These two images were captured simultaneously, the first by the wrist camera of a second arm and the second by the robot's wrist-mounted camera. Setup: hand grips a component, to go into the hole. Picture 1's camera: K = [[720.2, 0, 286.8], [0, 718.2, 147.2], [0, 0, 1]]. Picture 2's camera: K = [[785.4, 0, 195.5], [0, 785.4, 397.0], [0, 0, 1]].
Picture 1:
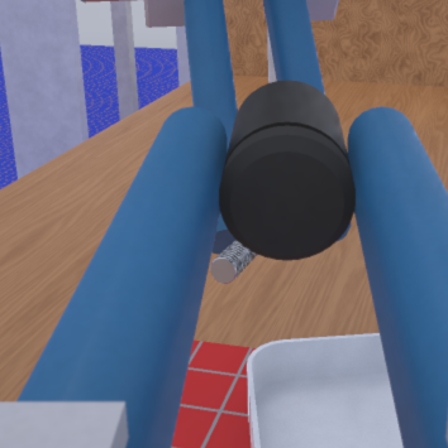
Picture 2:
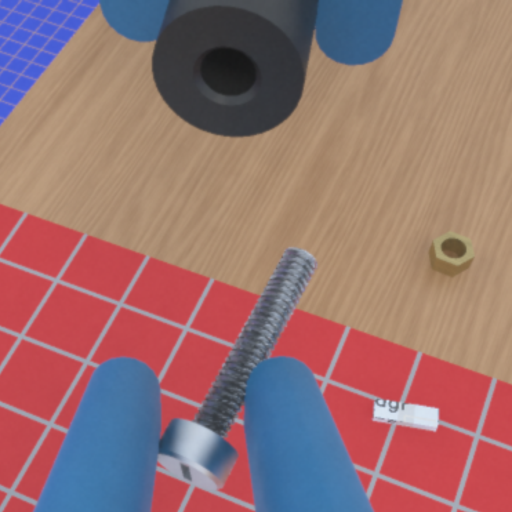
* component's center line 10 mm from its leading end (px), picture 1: (240, 254)
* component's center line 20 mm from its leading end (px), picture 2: (246, 359)
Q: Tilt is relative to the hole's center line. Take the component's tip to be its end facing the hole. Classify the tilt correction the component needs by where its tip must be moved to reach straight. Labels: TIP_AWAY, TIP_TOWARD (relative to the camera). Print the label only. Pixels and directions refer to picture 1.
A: TIP_AWAY
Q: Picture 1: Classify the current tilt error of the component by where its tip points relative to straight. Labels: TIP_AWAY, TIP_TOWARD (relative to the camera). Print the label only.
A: TIP_TOWARD
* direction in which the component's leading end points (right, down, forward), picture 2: [0.46, -0.83, 0.31]
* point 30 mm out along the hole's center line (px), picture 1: (287, 90)
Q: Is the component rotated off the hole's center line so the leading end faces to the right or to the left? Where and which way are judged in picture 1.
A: left
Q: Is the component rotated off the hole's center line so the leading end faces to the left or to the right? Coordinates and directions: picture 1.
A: left
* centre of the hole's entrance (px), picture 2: (227, 77)
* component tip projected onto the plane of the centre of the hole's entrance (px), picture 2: (303, 245)
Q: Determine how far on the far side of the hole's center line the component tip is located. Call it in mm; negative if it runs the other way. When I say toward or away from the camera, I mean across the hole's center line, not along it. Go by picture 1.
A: 32.2
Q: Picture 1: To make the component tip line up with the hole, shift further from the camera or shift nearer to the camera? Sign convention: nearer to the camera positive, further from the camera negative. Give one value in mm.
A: 32.2
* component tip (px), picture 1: (223, 270)
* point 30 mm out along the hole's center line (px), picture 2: (181, 256)
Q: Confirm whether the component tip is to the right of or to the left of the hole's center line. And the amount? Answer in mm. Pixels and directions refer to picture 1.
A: 9.6 mm left
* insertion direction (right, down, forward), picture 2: [0.19, -0.86, 0.47]
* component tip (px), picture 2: (301, 258)
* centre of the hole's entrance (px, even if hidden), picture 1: (287, 132)
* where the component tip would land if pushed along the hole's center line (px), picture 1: (221, 277)
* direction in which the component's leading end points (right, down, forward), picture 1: [-0.29, 0.20, -0.94]
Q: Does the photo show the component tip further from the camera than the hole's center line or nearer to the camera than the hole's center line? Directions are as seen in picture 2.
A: further
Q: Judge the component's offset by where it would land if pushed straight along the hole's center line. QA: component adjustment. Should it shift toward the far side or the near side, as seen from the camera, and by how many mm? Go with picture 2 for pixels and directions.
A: Near side, 29.8 mm
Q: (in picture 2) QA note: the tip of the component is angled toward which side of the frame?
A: Right
